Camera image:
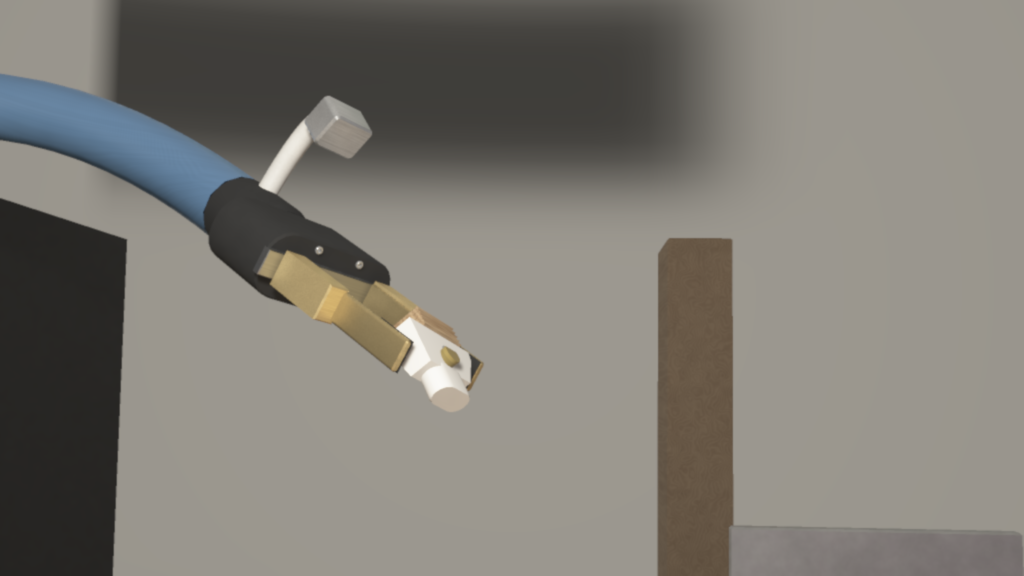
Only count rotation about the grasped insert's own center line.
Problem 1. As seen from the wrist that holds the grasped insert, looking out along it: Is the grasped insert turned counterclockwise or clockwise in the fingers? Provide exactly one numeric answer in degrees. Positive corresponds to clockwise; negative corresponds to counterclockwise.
-8
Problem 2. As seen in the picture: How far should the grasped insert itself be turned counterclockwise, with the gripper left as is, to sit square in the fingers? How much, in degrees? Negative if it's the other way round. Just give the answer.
+8
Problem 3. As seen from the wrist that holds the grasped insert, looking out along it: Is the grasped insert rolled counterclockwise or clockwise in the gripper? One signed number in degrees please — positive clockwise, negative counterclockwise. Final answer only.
-8
